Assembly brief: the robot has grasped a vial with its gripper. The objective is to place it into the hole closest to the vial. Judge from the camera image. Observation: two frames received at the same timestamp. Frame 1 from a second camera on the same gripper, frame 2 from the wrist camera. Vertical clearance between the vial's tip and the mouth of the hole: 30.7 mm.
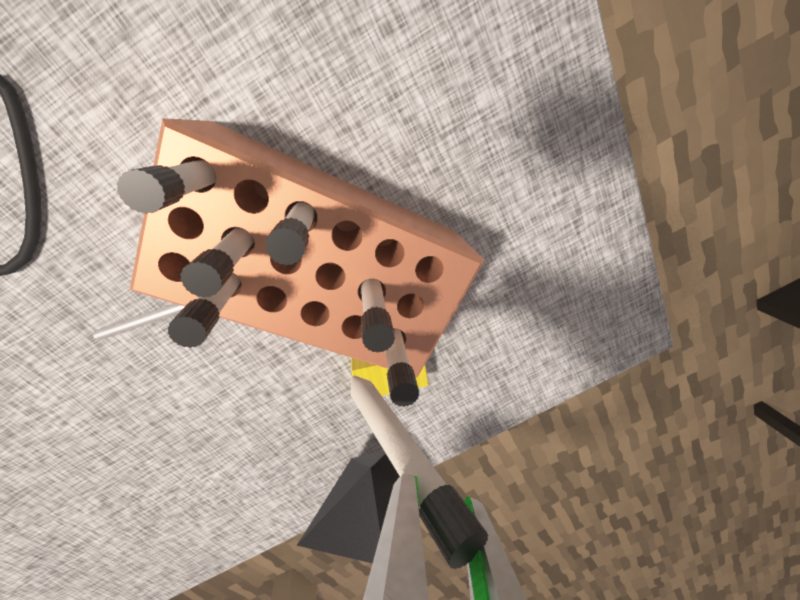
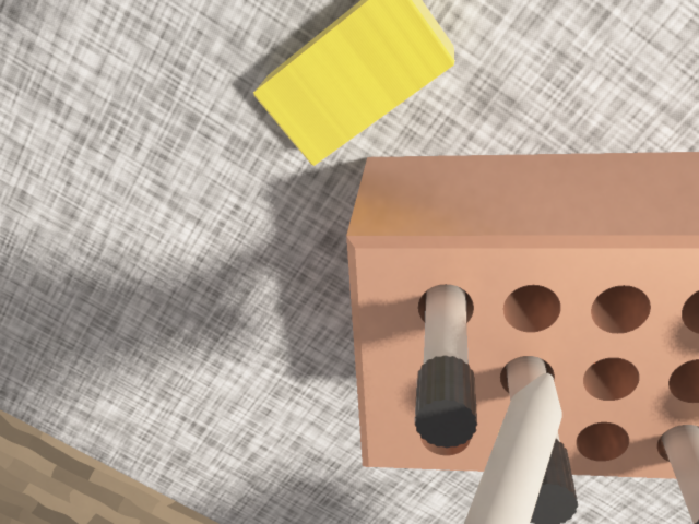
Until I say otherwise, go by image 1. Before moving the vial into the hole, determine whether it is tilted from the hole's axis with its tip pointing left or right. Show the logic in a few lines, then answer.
Tip at [354, 377]
50 mm back along its center line: [423, 482]
If it were straight, that would be at [356, 500]
The difference has a component of 68.5 px right
At about 3.83 px/mm, that's 68.5 / 3.83 = 17.9 mm
Its tail end leans asin(17.9 / 50) = 21° that way, so its tip points left
Answer: Left
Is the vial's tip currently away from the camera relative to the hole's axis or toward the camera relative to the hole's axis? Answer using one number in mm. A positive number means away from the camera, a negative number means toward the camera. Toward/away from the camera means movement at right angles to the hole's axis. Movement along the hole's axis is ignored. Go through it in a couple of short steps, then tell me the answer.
Image 1: tip at [354, 377], hole at [355, 327]
Image 2: tip at [546, 377], hole at [531, 308]
Let g be the gap along the axis, d the offset away from image 1's camera, and s the offset to the right in image 1
s ≈ -1.2 mm
In image 1 it looks 19.1 mm out along the axis: 0.49 g + 0.87 d + 0.01 s = 19.1
In image 2 it looks 12.6 mm out along the axis: 0.54 g - 0.83 d + 0.16 s = 12.6
Solving: g = 30.8 mm, d = 4.6 mm
Answer: 4.6
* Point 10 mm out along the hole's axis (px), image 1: [355, 338]
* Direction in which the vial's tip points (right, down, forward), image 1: [-0.48, -0.39, 0.79]
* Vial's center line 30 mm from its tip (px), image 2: [500, 512]
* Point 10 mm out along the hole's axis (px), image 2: [536, 334]
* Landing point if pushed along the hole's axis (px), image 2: [529, 290]
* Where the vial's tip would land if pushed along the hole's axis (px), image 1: [353, 336]
